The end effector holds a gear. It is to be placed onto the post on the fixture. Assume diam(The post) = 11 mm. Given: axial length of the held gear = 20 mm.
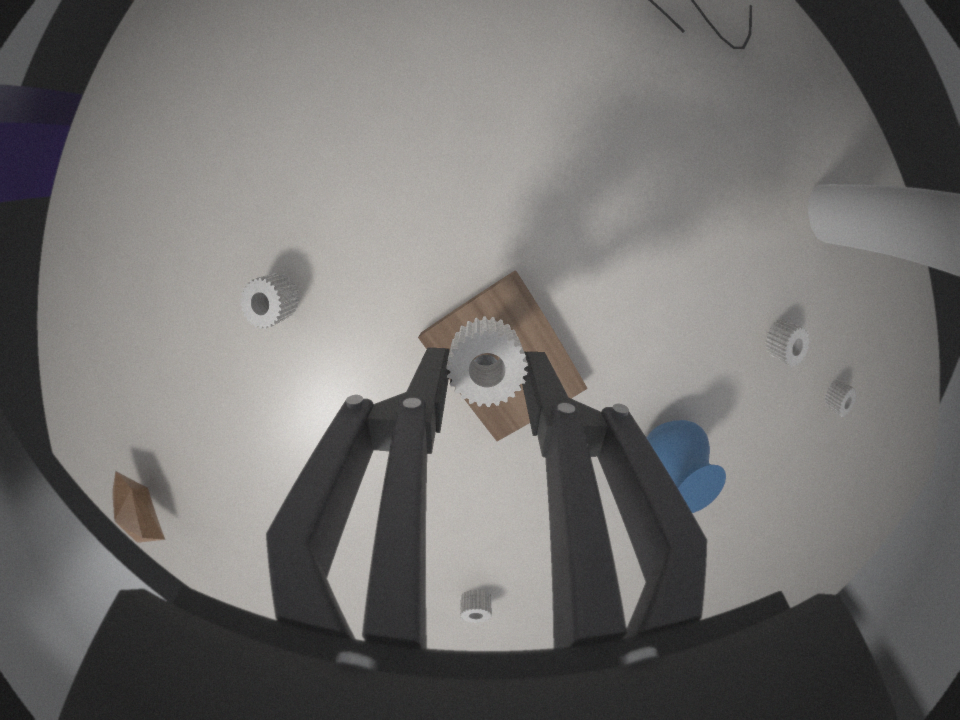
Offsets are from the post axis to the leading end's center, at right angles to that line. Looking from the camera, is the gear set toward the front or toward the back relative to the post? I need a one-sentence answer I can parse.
It is set toward the front.

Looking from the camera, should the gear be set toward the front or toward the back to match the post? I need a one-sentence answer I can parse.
It should be set toward the back.

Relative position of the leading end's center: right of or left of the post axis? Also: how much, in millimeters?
right, 0.5 mm

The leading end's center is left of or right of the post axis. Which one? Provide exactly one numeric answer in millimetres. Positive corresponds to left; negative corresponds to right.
-0.5

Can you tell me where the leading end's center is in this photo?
(485, 350)

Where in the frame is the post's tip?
(485, 369)

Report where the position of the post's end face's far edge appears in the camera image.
(486, 378)

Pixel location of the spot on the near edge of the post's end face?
(485, 360)

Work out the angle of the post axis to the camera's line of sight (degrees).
21°

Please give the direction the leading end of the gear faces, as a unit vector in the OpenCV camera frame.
[0.00, -0.34, 0.94]

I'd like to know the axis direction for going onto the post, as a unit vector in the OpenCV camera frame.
[0.00, -0.34, 0.94]

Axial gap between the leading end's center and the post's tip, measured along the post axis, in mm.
1.0 mm

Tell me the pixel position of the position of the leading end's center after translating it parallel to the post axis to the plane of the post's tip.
(485, 349)
